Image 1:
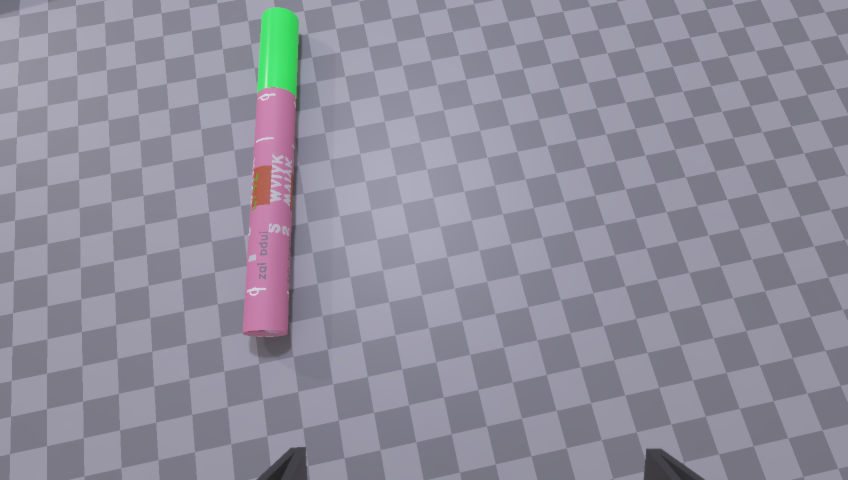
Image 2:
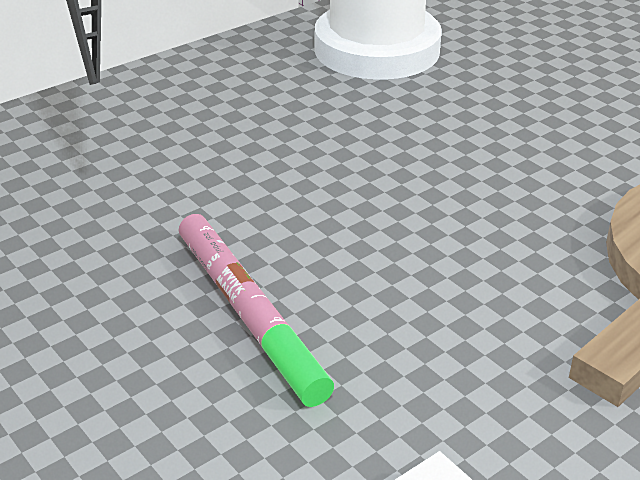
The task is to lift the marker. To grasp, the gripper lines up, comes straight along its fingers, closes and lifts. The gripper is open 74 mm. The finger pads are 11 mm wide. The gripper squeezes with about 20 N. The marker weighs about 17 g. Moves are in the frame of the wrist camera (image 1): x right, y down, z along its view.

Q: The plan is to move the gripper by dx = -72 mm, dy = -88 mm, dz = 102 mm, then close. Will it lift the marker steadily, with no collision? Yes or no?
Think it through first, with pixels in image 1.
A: Open fingertips: (180, 148) and (364, 147)
Their height above the table: 13 mm
Way in: clear.
The fingers overlap it by 7 mm from their tips.
Width at the pads: 14 mm
Once gripped, the pads press on it about 15° from head-on.
Weight: about 17 g
Center of mass: (273, 161)
The pads can hold that.
Answer: Yes
